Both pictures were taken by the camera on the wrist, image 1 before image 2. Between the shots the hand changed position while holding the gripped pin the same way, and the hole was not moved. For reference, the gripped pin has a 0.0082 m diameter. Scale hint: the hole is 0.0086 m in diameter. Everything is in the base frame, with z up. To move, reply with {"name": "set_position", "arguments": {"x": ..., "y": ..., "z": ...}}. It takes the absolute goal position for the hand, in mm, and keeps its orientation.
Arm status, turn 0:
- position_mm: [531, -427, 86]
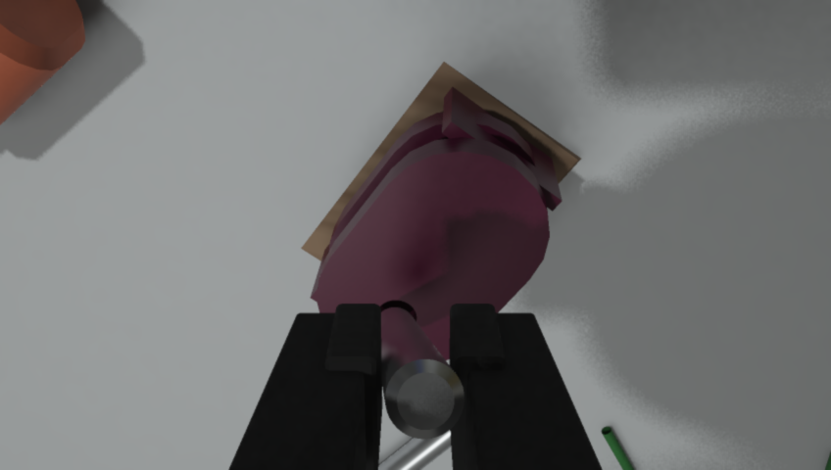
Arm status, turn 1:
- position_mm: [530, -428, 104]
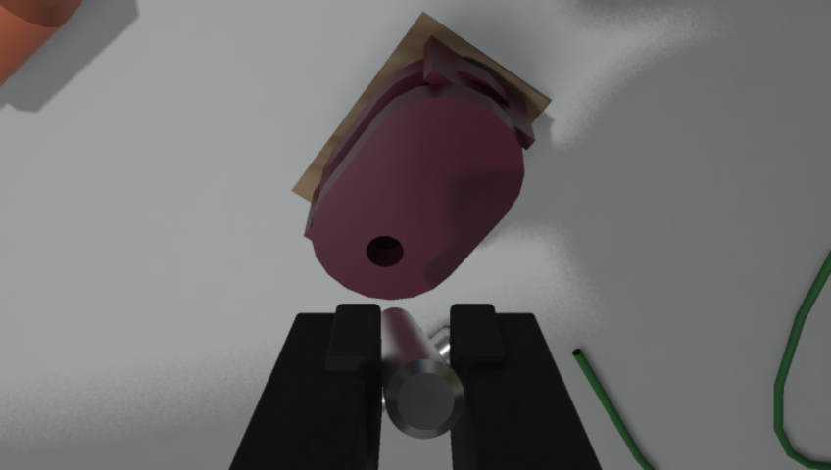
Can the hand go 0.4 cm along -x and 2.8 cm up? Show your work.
Now at [530, -428, 104]
Move by [-4, 0, 28]
x: 530 - 4 = 526
y: -428 + 0 = -428
z: 104 + 28 = 132
Final answer: {"name": "set_position", "arguments": {"x": 526, "y": -428, "z": 132}}
